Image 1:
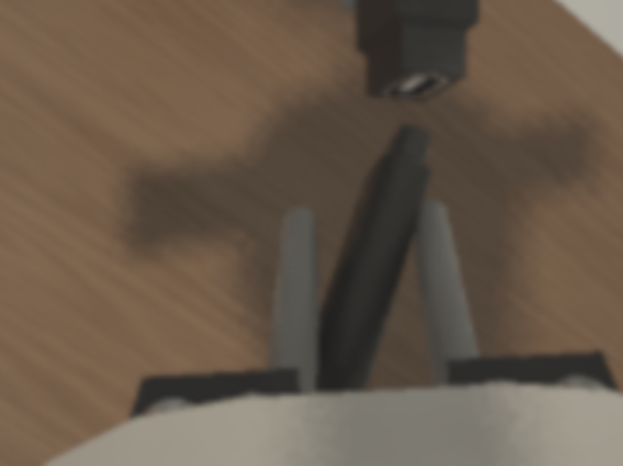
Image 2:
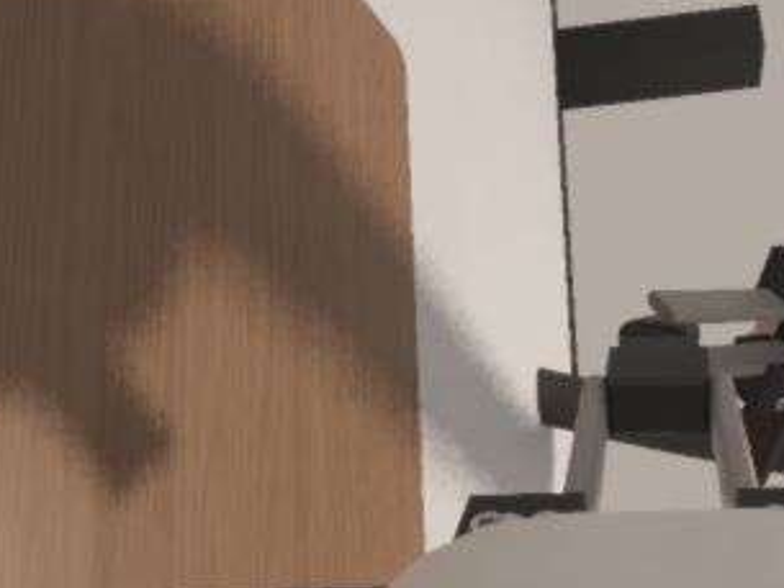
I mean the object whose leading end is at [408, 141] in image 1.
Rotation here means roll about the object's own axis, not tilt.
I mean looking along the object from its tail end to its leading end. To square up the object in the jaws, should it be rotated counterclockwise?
yes

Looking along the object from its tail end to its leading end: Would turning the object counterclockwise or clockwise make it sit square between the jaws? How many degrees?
14° counterclockwise

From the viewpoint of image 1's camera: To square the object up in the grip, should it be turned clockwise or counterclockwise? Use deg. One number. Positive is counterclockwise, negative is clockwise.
14
